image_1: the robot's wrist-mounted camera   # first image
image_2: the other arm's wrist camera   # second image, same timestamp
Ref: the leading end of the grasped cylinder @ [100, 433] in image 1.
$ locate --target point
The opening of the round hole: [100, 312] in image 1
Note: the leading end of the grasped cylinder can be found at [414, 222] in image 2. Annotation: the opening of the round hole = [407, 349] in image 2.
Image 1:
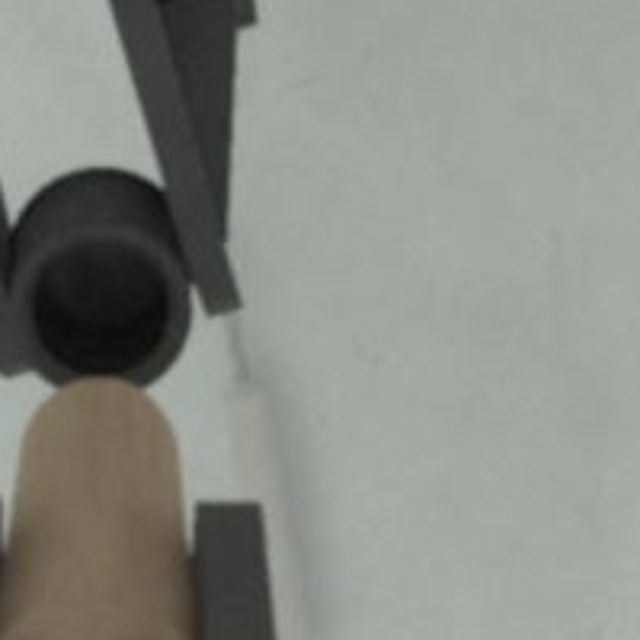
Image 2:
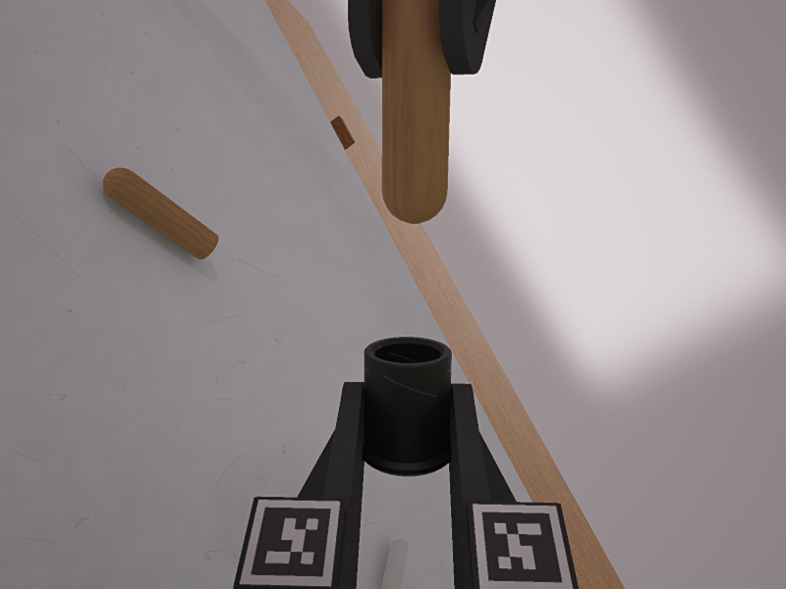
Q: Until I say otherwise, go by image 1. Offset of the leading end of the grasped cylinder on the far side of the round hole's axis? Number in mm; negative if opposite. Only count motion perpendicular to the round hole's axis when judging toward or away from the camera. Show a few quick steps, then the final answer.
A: Image 1: tip at [100, 433], round hole at [100, 312]
Image 2: tip at [414, 222], round hole at [407, 349]
Let g be the gap along the axis, d the offset away from image 1's camera, and s the offset to the right in image 1
s ≈ 0.2 mm
In image 1 it looks 11.7 mm out along the axis: 0.26 g + 0.97 d = 11.7
In image 2 it looks 29.1 mm out along the axis: 0.94 g + 0.32 d + 0.11 s = 29.1
Solving: g = 29.5 mm, d = 4.1 mm
Answer: 4.1

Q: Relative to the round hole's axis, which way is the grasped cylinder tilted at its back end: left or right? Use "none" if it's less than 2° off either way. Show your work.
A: Tip at [100, 433]
30 mm back along its center line: [97, 552]
If it were straight, that would be at [98, 553]
The difference has a component of 1.5 px left
At about 12.33 px/mm, that's 1.5 / 12.33 = 0.1 mm
Its back end leans asin(0.1 / 30) = 0° that way
Answer: none
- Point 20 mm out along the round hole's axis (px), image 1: [99, 364]
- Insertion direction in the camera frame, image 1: [0.01, -0.23, 0.97]
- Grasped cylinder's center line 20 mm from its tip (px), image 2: [415, 132]
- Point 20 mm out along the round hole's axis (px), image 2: [408, 266]
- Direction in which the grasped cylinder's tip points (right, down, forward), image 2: [-0.01, 0.97, 0.25]
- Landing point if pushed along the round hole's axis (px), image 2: [412, 344]
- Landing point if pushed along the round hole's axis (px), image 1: [101, 348]

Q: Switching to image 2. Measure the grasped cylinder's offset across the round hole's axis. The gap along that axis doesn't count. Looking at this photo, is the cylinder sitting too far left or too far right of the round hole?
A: It's sitting too far right.

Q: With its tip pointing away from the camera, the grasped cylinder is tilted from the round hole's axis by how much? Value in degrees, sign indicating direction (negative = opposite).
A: 0
